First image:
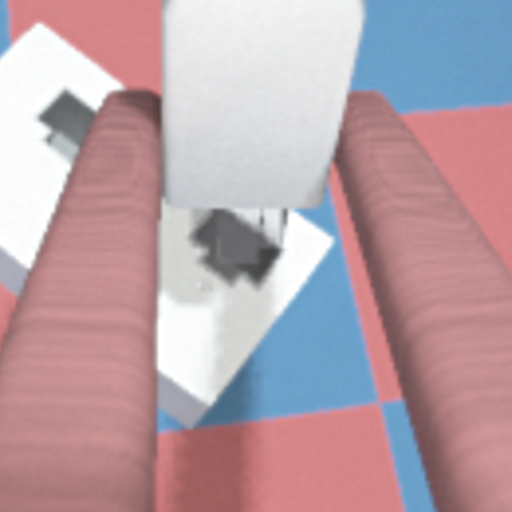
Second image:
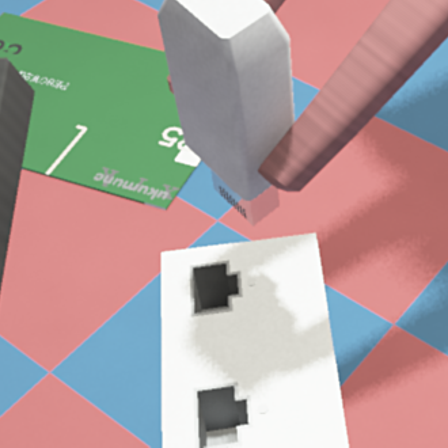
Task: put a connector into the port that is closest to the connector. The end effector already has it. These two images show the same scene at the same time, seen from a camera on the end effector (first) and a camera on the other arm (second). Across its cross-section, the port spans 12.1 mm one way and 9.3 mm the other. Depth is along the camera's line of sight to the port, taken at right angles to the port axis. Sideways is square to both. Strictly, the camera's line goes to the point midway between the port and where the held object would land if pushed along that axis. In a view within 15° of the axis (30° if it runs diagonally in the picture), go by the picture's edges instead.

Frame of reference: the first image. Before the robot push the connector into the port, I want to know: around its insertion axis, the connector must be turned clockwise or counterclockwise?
Clockwise
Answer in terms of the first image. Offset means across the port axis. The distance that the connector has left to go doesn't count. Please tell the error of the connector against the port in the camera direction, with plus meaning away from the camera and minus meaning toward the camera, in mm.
-10 mm
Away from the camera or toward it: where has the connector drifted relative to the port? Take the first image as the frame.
Toward it
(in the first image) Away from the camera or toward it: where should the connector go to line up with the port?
Away from it
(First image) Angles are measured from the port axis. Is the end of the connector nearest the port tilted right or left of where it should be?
right
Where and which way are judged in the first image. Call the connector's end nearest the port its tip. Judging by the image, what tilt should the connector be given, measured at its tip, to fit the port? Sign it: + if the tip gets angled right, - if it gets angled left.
-11°
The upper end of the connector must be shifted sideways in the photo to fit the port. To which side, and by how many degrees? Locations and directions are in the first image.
Right, 11°
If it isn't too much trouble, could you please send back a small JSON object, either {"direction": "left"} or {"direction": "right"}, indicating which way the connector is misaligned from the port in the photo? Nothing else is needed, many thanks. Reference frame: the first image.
{"direction": "left"}
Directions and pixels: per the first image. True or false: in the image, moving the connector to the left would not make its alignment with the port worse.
False
